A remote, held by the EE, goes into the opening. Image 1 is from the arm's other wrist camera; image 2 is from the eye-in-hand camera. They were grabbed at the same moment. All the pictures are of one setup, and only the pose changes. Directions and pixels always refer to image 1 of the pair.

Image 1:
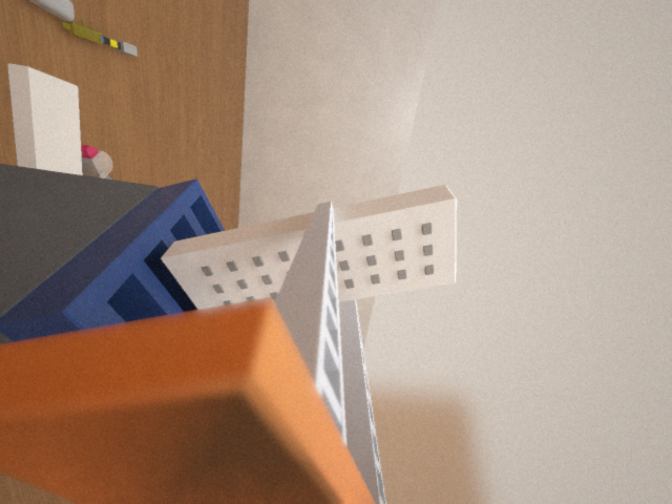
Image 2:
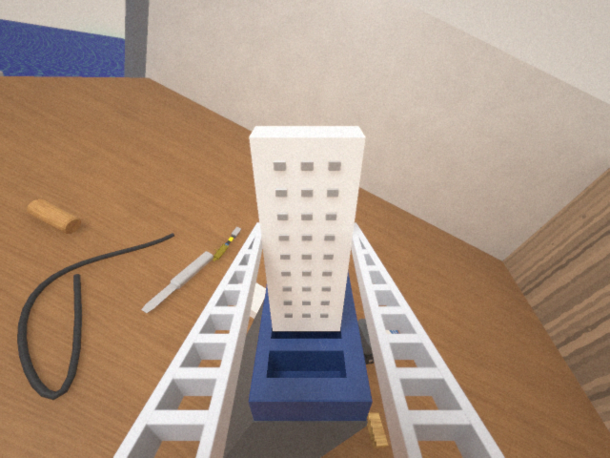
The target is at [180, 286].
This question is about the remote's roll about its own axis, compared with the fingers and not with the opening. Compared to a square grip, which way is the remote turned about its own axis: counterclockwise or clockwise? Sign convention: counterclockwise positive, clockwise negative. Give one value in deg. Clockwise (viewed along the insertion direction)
0.0

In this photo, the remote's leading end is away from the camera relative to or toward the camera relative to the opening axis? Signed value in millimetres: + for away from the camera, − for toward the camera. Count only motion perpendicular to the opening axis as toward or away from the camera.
0

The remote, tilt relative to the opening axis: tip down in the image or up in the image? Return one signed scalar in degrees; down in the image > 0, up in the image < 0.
0.0

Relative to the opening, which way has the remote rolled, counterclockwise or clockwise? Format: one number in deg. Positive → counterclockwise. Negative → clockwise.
0.0

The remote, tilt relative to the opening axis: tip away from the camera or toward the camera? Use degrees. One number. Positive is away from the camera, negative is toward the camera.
0.0

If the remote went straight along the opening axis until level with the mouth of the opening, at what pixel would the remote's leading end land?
[180, 286]

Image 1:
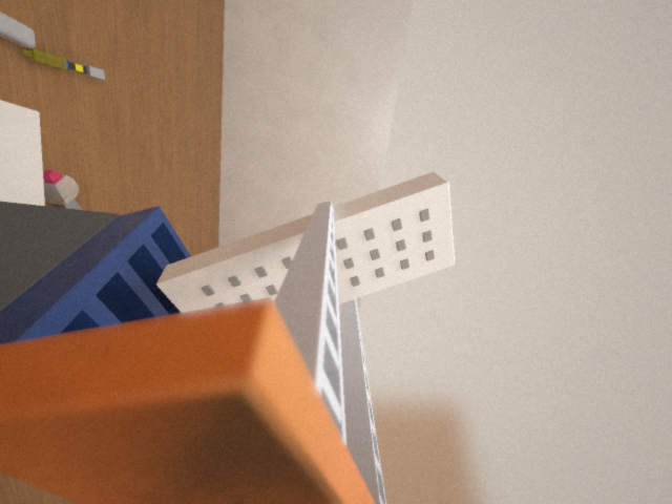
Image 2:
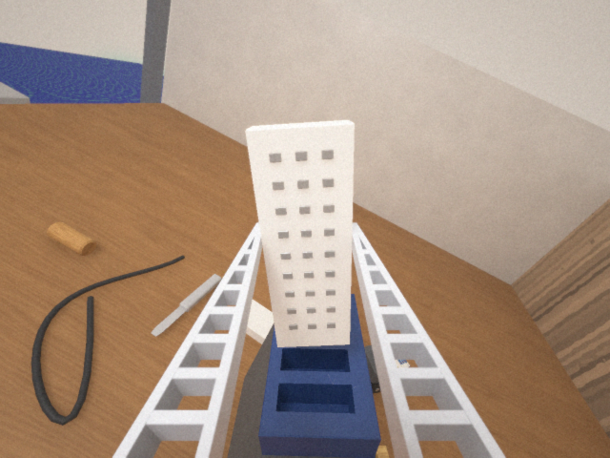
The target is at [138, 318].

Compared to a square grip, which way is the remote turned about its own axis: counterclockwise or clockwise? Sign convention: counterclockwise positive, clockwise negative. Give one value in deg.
-0.2

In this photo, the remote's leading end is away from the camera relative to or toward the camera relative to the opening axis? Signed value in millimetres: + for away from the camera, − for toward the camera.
-4

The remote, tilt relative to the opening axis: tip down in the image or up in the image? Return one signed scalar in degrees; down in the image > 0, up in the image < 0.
+6.6

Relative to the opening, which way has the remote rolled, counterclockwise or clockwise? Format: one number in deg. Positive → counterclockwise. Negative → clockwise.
+1.3

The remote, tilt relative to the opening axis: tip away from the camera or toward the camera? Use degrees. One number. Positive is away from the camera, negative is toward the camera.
-2.5

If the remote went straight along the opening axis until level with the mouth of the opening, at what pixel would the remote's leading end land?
[133, 321]

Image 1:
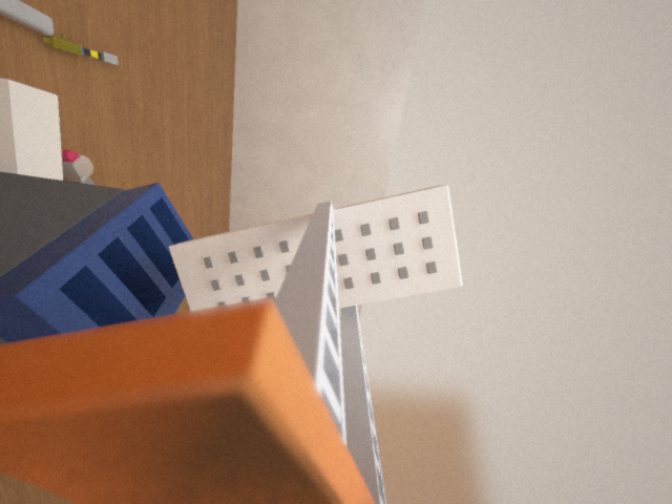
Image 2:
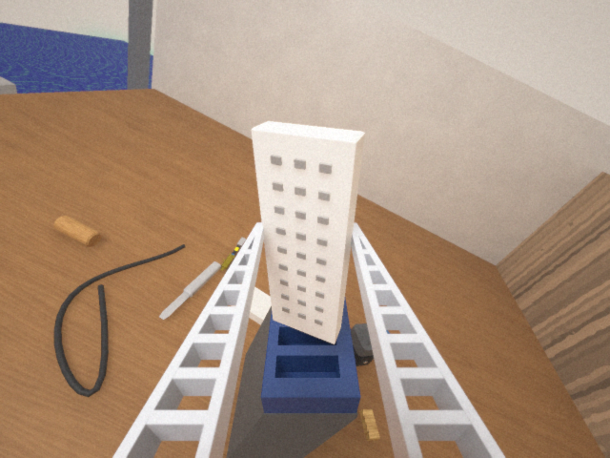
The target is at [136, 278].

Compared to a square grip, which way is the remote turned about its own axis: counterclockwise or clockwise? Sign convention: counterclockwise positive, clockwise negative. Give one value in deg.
-23.9

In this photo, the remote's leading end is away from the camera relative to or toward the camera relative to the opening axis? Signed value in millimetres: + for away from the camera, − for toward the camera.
-15

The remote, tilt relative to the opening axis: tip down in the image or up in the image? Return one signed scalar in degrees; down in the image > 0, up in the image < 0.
+0.7

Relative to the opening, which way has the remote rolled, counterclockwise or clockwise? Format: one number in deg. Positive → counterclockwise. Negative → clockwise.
-23.9

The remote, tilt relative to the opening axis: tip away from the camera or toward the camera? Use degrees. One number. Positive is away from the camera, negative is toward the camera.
-0.7

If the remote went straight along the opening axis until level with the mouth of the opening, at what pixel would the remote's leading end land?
[115, 300]

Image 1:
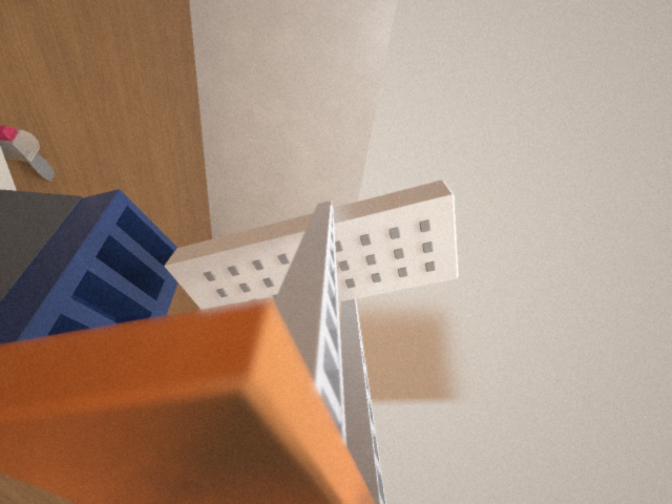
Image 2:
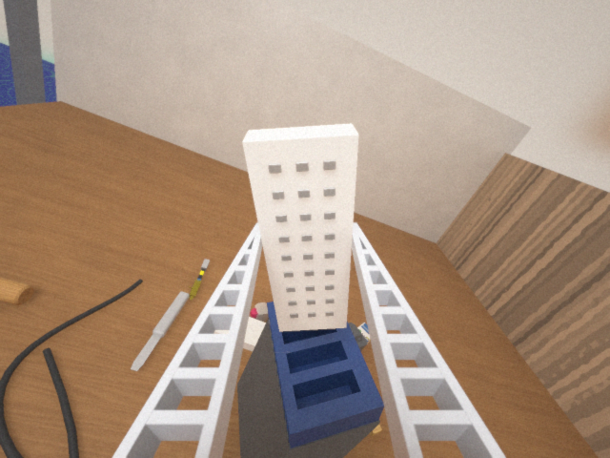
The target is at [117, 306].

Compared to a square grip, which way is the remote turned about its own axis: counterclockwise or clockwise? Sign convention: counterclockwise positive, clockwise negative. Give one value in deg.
+1.4

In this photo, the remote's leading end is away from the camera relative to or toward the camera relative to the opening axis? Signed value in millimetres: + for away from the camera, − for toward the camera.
-6

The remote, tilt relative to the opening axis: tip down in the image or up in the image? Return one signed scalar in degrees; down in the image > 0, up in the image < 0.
+2.1

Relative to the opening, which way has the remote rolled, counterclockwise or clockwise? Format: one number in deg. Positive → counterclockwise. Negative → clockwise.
-12.9

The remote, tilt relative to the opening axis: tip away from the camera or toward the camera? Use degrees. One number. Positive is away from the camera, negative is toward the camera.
+2.5

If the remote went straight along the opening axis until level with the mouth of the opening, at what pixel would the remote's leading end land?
[106, 306]
